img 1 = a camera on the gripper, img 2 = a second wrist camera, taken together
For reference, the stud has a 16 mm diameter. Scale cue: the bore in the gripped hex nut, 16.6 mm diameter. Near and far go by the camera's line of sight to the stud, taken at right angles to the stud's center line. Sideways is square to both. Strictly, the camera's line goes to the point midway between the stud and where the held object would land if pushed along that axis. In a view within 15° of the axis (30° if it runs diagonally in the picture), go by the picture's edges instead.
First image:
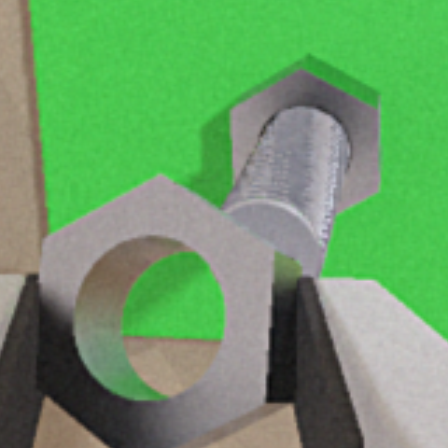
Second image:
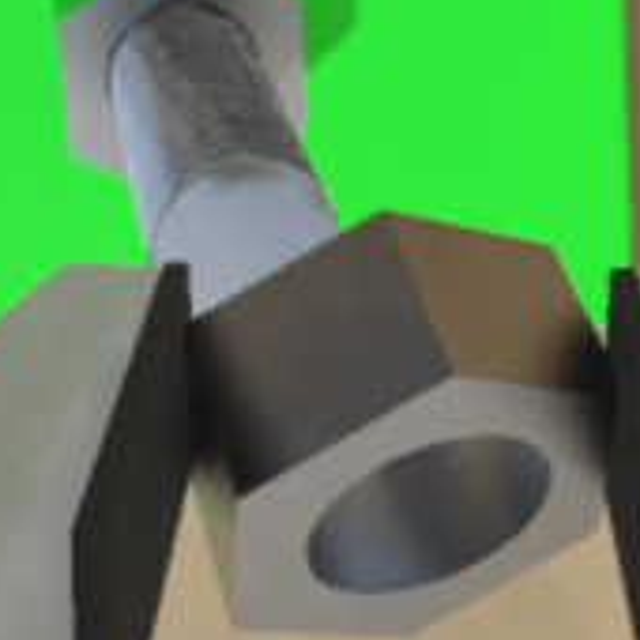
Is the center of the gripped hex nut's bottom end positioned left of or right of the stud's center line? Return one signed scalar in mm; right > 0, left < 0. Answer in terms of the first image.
-4.9
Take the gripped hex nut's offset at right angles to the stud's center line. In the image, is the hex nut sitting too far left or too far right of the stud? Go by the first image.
Left
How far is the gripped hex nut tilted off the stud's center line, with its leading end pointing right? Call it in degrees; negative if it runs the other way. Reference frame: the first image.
17
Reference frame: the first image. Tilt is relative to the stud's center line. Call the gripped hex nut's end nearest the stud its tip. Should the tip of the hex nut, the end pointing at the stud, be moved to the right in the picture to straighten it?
No
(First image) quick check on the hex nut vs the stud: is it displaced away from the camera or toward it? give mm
away from the camera, 2.6 mm
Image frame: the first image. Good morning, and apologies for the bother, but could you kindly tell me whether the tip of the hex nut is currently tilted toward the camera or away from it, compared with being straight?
Away
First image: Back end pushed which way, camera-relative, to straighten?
Away from the camera.
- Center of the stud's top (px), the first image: (263, 255)
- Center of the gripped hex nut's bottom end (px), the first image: (189, 324)
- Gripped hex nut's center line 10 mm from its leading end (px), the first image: (159, 318)
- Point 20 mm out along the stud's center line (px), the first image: (238, 320)
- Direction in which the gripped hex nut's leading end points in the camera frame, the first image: [0.32, 0.26, 0.91]
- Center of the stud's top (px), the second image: (247, 251)
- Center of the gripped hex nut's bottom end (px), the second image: (365, 348)
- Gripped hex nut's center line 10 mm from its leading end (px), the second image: (412, 470)
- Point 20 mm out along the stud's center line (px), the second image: (285, 359)
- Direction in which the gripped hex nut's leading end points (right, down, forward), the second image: [-0.32, -0.63, 0.71]
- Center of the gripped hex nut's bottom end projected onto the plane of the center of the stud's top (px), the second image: (314, 238)
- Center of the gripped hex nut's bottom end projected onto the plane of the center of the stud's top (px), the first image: (222, 256)
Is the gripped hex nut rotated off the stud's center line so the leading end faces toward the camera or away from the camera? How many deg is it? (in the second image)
29° toward
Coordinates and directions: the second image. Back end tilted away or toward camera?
away
